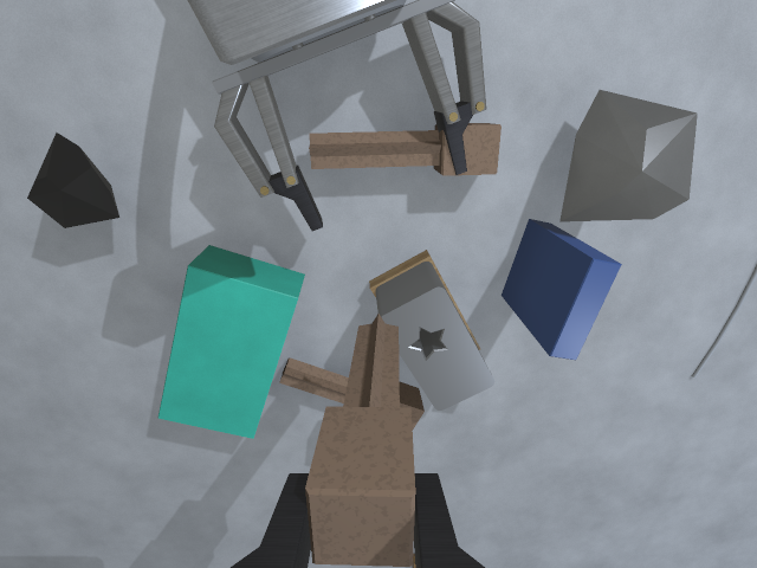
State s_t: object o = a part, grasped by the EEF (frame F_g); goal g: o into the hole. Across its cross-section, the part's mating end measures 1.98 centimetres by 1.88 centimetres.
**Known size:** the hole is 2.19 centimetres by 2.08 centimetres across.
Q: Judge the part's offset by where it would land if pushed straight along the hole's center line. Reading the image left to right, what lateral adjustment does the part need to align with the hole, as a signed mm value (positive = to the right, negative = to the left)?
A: +25.4 mm
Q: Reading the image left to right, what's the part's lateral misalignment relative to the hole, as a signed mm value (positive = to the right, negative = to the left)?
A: -25.4 mm
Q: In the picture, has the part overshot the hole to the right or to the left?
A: It has overshot to the left.
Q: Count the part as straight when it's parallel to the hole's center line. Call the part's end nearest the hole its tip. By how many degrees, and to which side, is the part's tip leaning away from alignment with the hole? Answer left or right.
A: 5.1 degrees, right
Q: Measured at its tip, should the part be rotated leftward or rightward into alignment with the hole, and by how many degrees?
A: Leftward, 5.1°
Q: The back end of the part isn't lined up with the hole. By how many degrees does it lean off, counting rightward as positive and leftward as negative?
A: -5.1°
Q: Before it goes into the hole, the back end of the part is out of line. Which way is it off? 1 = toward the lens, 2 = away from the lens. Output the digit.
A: 1
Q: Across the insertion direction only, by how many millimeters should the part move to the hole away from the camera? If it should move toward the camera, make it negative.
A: +32.8 mm
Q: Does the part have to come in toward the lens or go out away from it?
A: out
